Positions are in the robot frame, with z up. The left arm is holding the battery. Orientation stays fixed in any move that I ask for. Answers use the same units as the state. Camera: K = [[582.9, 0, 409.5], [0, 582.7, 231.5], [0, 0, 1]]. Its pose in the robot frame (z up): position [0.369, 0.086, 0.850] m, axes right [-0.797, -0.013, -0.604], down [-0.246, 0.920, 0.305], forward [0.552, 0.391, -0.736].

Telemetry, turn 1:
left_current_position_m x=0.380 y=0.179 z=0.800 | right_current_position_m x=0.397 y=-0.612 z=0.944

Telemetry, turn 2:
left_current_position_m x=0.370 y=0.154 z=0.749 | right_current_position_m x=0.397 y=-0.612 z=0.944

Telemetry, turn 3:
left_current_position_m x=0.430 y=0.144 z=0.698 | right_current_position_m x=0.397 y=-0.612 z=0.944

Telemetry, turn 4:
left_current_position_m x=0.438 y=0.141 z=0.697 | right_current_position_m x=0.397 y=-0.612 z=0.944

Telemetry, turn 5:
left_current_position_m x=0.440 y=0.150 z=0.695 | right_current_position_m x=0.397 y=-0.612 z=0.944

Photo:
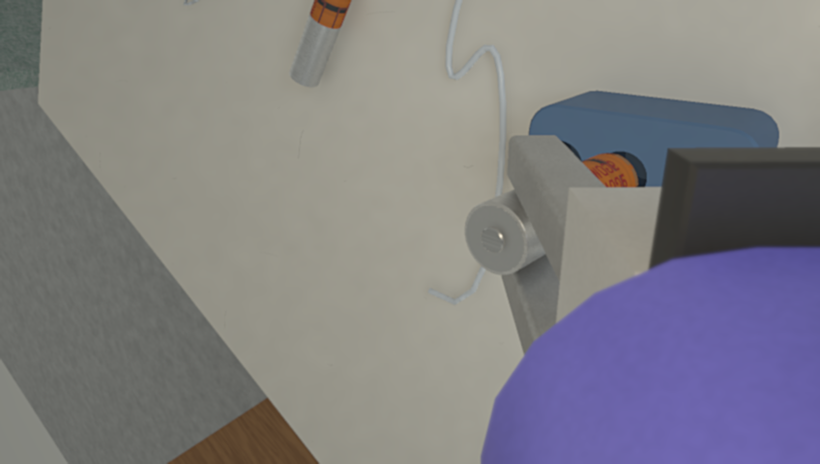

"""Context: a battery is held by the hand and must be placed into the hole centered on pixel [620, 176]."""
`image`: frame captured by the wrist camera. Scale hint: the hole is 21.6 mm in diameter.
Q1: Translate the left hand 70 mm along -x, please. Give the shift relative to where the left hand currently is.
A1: x=-0.070 y=0.000 z=0.000
